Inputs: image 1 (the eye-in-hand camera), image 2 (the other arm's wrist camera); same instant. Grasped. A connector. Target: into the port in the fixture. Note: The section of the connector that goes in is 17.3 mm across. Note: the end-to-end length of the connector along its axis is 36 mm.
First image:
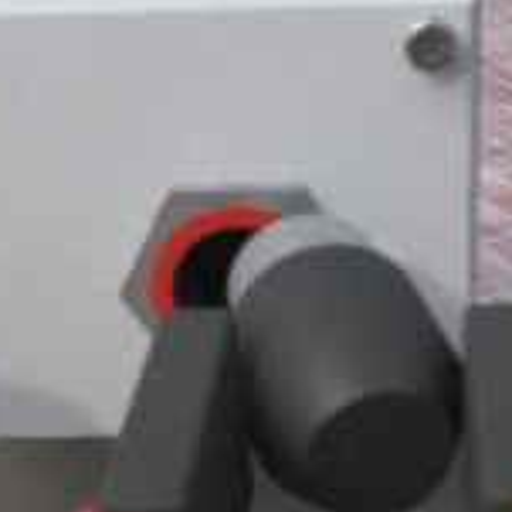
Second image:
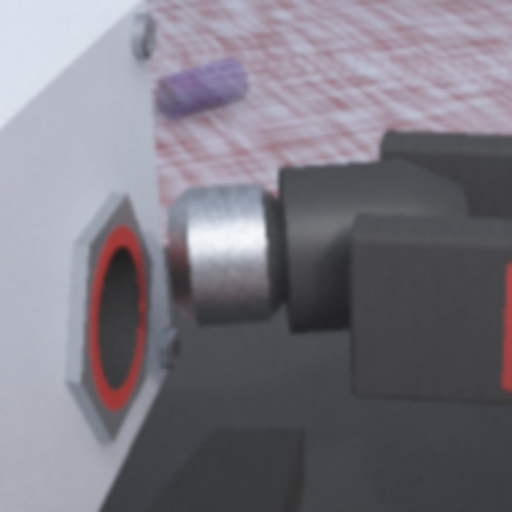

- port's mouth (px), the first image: (245, 294)
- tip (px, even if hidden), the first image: (302, 276)
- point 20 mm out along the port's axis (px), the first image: (224, 385)
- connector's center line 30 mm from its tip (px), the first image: (363, 420)
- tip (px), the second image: (170, 258)
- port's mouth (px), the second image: (119, 317)
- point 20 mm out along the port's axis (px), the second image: (282, 326)
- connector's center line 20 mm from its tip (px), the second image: (332, 247)
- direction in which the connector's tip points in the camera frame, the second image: [-0.99, 0.07, -0.15]
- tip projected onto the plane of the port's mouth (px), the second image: (133, 256)
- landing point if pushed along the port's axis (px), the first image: (305, 257)
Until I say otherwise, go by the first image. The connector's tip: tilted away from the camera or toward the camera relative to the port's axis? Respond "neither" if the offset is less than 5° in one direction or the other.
neither
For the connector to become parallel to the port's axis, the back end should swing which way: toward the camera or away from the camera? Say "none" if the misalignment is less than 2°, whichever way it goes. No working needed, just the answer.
away
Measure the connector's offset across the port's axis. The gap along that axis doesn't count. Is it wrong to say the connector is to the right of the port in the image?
No
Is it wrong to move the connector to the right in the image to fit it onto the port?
Yes
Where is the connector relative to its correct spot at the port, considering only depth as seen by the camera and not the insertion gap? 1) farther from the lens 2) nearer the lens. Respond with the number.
2
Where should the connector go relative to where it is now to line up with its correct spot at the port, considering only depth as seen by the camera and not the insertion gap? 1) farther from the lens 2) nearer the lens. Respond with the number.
1
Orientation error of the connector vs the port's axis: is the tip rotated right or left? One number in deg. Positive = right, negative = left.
-14
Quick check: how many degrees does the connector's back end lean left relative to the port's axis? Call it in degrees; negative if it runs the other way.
-14
